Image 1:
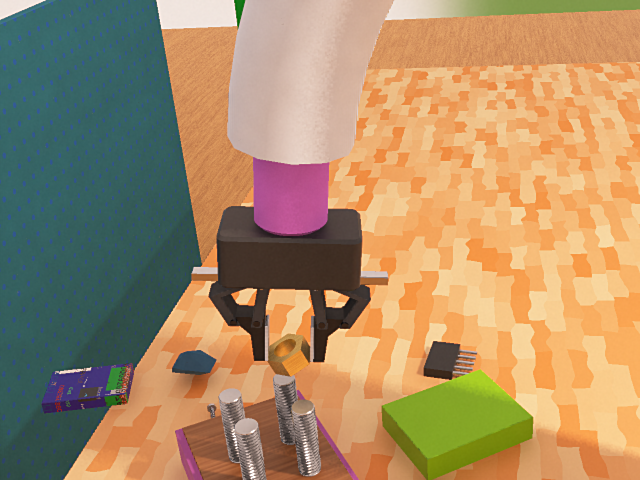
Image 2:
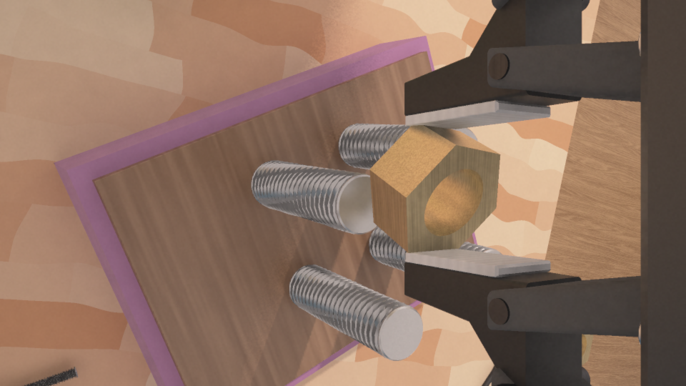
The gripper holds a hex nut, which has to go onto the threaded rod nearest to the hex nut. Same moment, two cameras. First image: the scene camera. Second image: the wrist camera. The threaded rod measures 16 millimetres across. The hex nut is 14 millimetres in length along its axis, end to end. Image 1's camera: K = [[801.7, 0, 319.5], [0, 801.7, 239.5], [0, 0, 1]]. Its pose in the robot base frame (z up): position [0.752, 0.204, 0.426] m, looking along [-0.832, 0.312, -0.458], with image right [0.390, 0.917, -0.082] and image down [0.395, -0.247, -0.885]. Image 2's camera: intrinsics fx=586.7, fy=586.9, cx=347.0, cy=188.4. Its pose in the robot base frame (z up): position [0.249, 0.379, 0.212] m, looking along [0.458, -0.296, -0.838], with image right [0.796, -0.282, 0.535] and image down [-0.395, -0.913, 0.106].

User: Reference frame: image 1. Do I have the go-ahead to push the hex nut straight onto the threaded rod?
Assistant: Not yet. Swing the hex nut's tail end 21 deg right, pivoting on its leading end. Shift the hex nut 8.2 mm left and 4.9 mm to the far side. Then slide it straight on.
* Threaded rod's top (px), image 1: [283, 377]
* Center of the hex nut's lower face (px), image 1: [293, 361]
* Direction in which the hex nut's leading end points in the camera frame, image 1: [0.43, 0.77, 0.46]
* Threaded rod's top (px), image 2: [363, 204]
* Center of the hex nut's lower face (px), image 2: [416, 176]
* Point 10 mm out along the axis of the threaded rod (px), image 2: [386, 210]
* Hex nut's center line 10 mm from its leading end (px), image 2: [443, 195]
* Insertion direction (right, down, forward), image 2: [-0.54, -0.11, 0.84]
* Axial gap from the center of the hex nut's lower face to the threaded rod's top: 15.5 mm
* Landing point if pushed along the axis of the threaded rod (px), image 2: [377, 170]
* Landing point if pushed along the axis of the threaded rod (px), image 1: [296, 380]
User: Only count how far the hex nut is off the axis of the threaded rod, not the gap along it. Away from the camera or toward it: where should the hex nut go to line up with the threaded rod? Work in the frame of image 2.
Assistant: Toward it
